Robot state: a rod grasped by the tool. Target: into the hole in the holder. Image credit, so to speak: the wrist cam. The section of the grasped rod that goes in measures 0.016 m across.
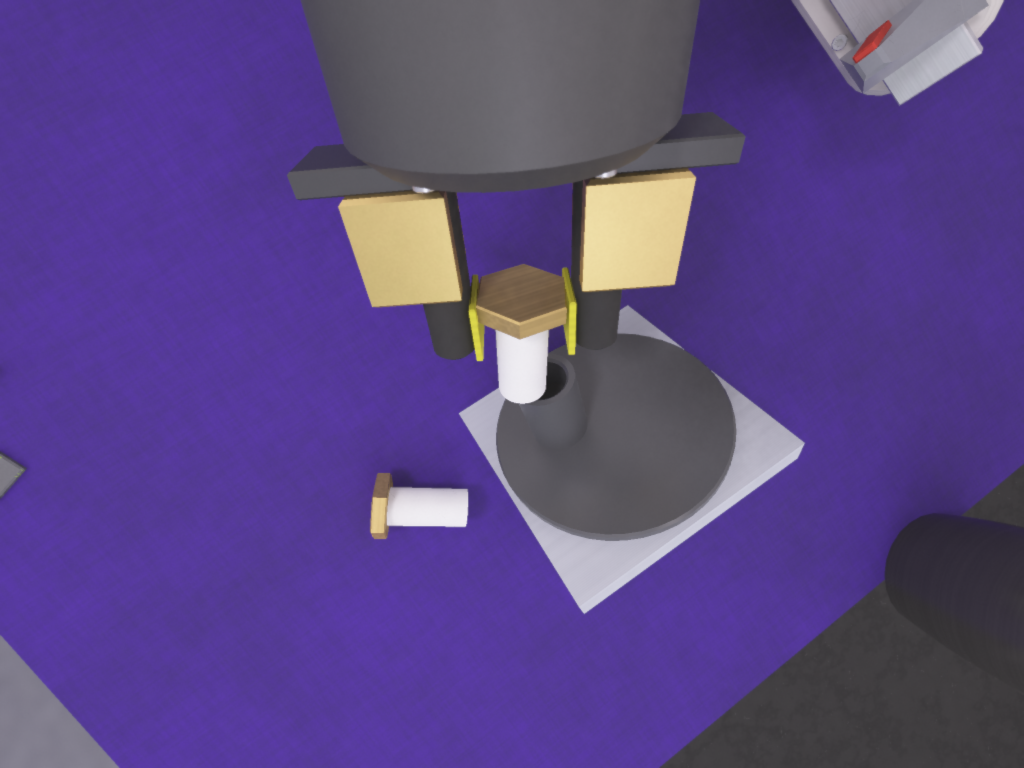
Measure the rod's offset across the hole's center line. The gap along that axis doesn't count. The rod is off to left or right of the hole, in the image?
Left
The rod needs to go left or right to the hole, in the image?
Right
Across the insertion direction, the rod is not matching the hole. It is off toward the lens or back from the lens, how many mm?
Toward the lens, 4.0 mm.
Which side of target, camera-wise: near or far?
Near.
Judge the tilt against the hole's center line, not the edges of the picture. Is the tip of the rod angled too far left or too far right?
Too far left
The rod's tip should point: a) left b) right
b
